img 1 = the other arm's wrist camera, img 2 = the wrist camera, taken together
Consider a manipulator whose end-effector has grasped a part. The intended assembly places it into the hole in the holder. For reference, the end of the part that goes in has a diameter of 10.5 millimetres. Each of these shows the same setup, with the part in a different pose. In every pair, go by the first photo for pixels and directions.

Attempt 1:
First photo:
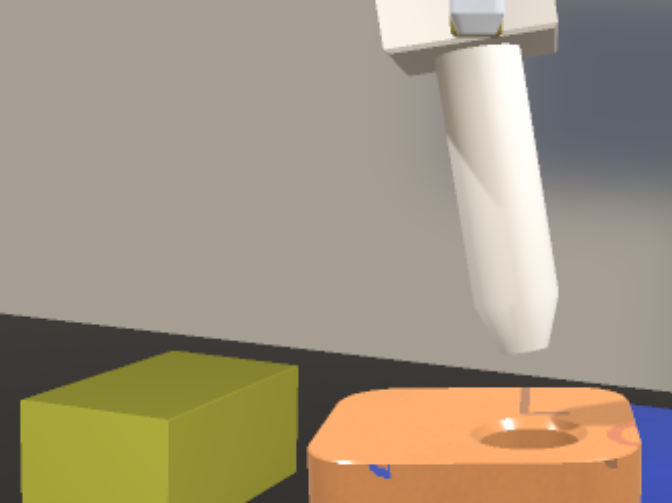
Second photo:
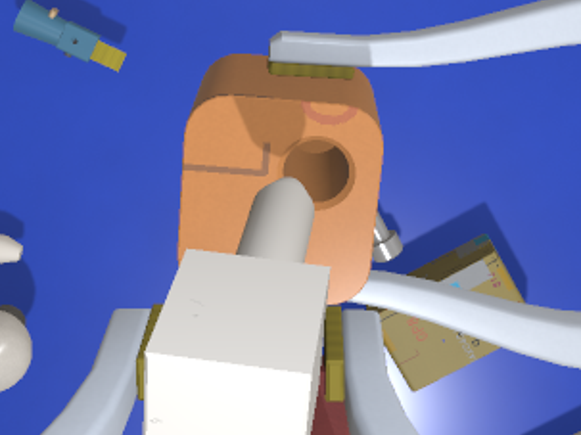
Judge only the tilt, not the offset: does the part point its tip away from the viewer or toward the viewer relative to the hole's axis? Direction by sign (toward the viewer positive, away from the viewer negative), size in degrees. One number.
6
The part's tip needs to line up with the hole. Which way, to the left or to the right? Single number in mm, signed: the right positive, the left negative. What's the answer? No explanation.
0.5
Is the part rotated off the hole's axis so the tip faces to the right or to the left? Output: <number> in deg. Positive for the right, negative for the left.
9
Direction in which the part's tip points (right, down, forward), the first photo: [0.16, 0.99, 0.05]

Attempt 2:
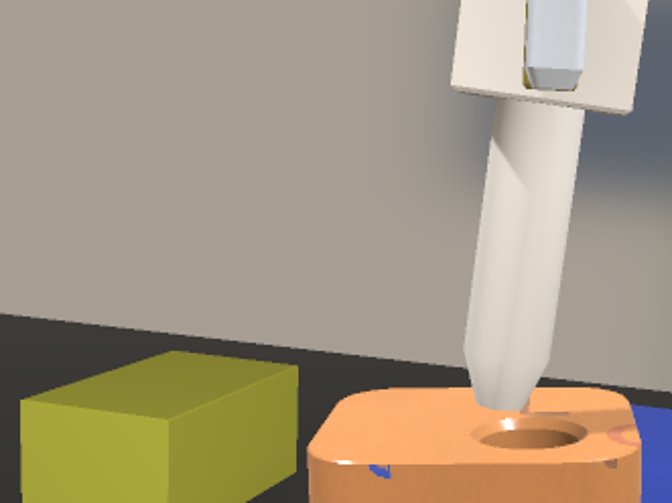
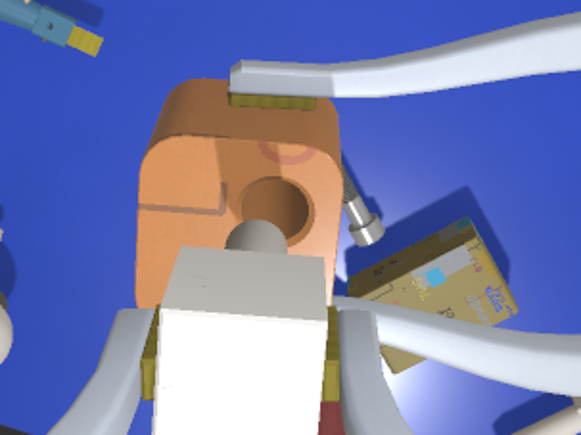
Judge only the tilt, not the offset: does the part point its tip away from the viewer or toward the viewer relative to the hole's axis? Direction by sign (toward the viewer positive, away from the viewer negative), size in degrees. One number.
0
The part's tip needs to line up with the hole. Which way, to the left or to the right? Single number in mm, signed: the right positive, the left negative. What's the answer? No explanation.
3.5
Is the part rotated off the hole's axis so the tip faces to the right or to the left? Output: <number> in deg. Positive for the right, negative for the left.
-8
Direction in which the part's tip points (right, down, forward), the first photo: [-0.14, 0.98, 0.14]

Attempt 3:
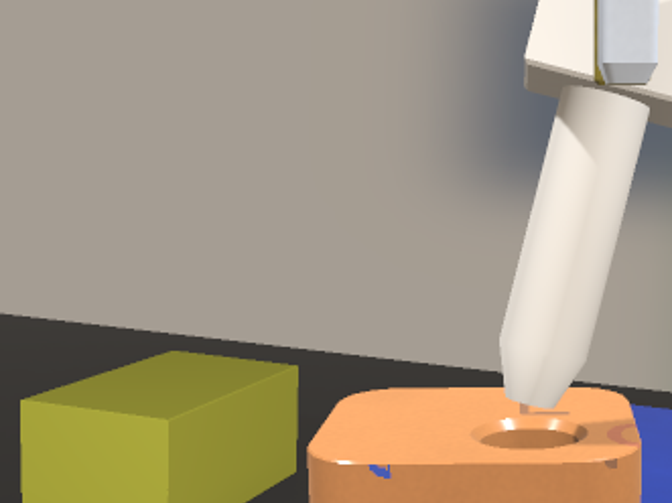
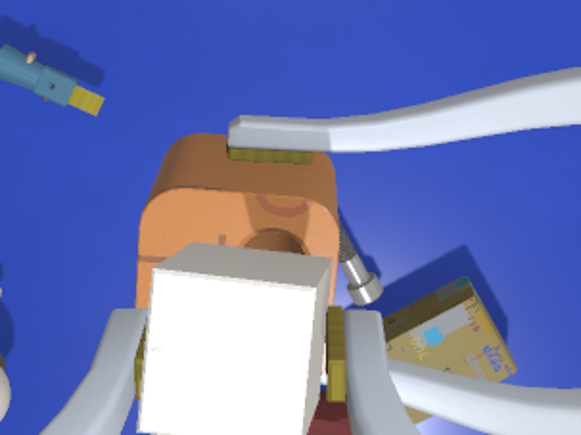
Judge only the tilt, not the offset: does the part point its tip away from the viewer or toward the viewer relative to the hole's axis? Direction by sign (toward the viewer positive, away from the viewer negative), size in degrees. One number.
8
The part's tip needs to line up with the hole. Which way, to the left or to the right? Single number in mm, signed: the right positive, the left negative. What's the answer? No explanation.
-0.1
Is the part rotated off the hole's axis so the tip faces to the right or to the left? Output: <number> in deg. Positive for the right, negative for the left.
-15
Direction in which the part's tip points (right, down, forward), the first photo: [-0.24, 0.97, 0.01]

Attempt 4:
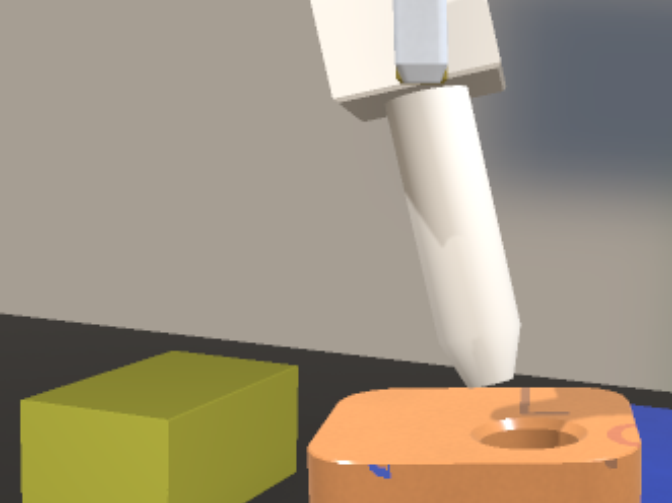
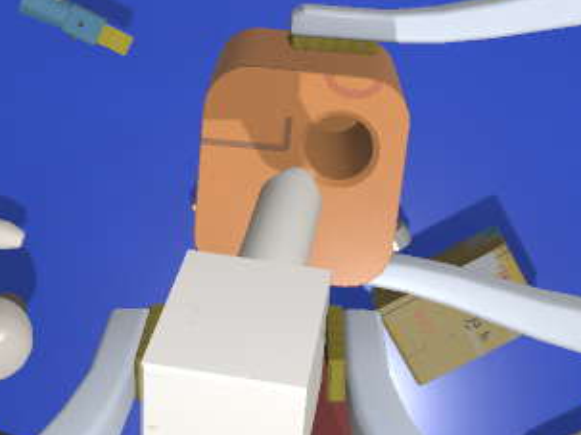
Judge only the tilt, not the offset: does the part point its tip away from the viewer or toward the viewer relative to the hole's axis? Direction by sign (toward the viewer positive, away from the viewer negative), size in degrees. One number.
8
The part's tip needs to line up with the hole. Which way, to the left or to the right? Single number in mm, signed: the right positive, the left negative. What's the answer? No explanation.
4.6
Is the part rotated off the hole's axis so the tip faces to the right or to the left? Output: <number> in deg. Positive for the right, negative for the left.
12
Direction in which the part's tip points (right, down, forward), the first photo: [0.22, 0.98, 0.03]
